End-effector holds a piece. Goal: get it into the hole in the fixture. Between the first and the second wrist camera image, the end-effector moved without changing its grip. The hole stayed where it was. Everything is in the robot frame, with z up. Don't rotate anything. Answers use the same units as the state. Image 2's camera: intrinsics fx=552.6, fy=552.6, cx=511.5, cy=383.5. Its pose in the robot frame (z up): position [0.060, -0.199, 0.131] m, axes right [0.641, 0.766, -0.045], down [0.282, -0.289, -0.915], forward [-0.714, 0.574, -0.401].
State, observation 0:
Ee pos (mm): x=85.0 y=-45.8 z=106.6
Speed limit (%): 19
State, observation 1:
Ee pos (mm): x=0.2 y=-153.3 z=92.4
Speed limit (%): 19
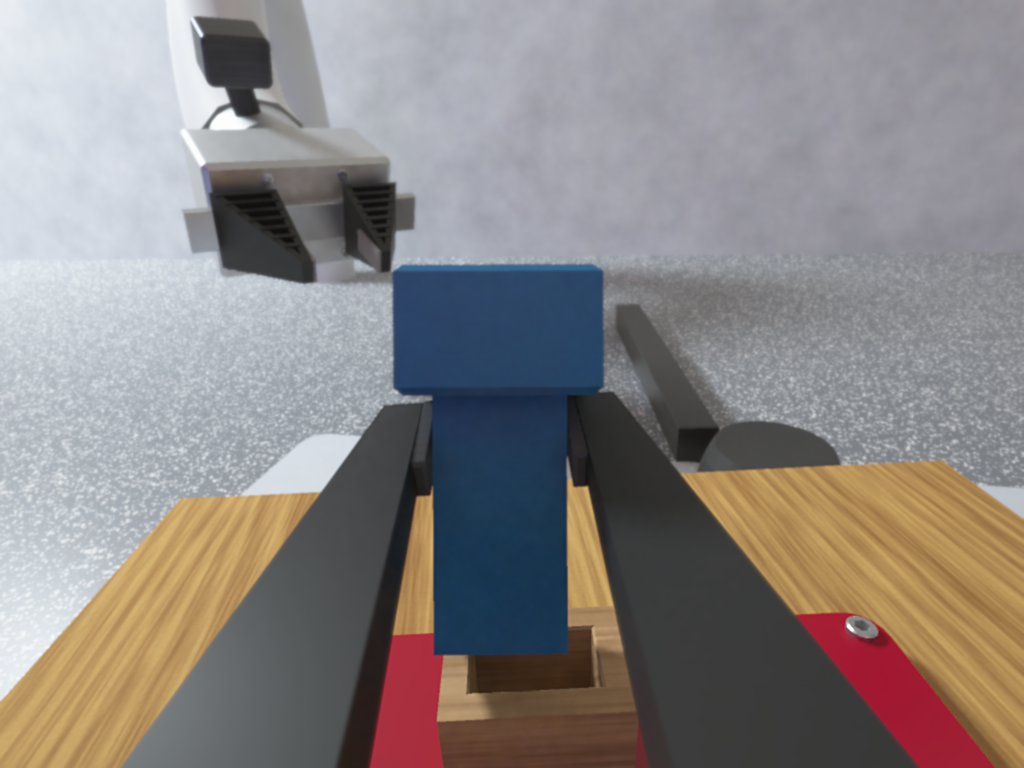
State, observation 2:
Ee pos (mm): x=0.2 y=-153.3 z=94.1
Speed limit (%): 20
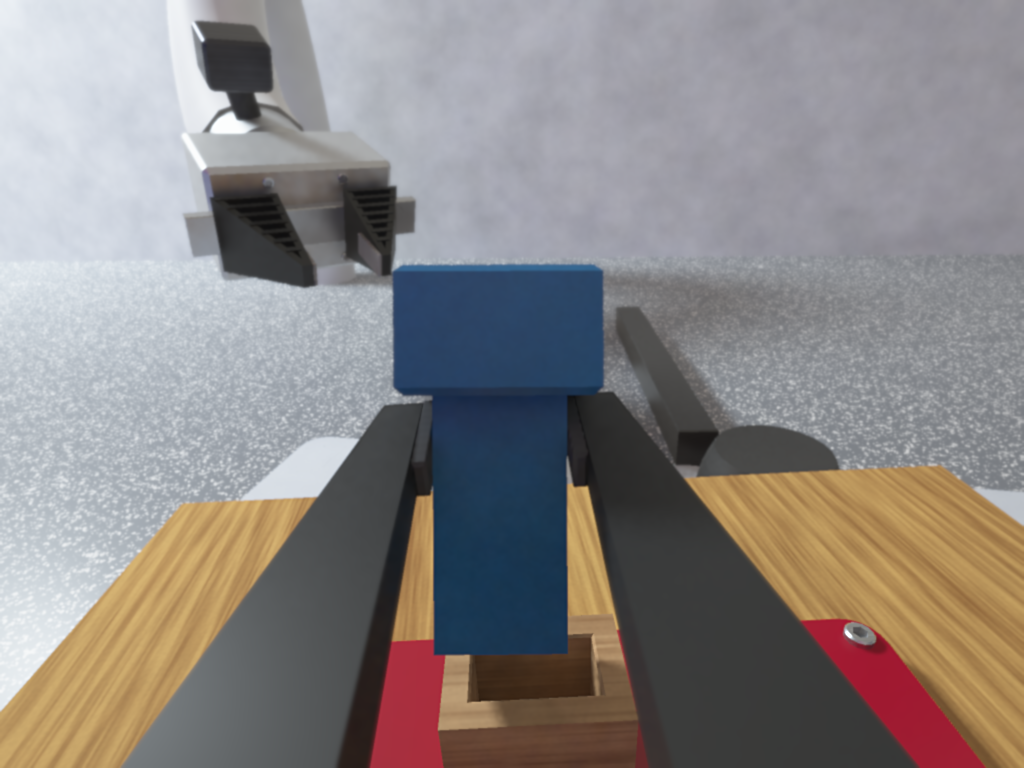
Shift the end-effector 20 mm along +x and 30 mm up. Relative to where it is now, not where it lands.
x=20.0 y=0.0 z=30.0
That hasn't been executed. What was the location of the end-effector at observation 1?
x=0.2 y=-153.3 z=92.4
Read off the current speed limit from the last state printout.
20%
